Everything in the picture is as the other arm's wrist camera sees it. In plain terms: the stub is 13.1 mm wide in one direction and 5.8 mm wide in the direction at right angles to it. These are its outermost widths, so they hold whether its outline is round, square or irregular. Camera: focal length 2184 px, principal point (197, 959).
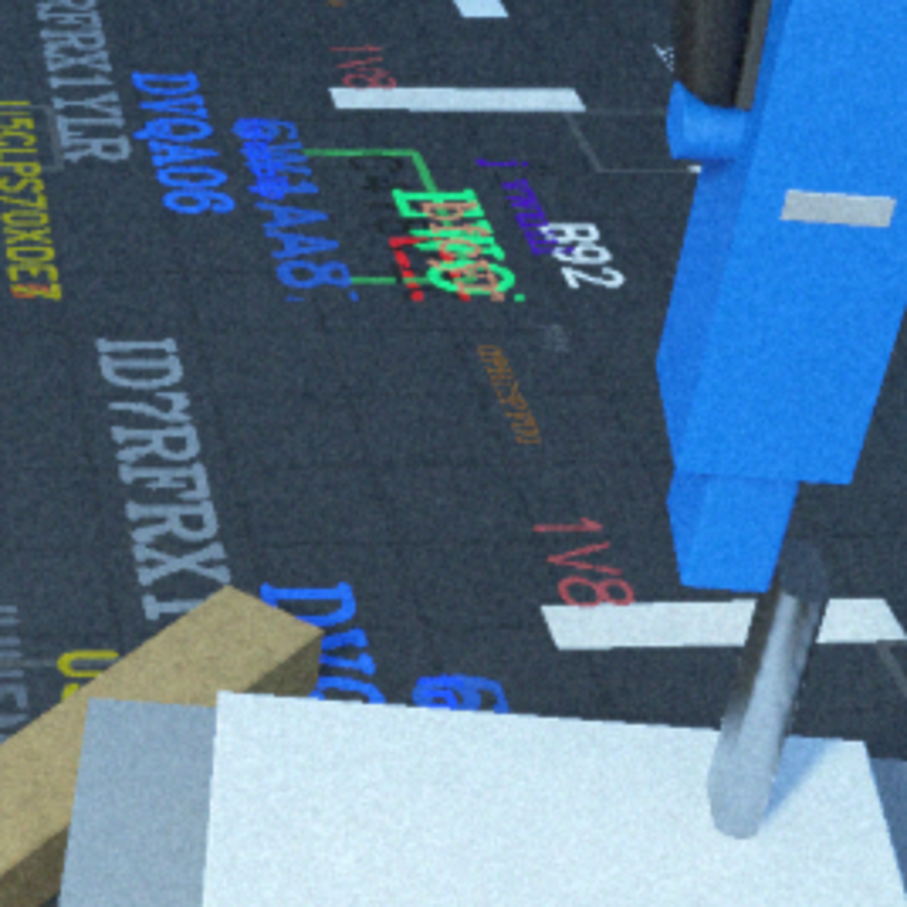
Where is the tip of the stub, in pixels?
(800, 569)
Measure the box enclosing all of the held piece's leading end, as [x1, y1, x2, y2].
[666, 500, 769, 594]
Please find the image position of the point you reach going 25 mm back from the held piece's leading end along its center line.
(768, 350)
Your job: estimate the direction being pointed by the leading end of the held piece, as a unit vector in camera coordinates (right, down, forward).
[-0.05, 0.70, 0.71]
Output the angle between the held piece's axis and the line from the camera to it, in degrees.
57
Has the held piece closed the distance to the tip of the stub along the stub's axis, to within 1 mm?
yes
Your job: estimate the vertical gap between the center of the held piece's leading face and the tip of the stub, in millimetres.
1
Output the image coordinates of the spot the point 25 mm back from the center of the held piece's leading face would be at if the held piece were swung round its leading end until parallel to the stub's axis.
(767, 345)
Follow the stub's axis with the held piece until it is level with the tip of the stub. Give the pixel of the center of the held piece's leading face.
(715, 549)
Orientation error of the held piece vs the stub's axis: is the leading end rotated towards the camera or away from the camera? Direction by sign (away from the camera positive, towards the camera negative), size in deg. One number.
2
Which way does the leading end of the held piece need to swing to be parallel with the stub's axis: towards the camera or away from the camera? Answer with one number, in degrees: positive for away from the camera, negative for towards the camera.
-2
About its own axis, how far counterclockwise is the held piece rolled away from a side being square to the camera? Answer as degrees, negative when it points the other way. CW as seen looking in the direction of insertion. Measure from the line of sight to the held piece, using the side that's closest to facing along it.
15
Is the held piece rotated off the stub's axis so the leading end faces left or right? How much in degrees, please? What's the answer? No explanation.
1 deg left
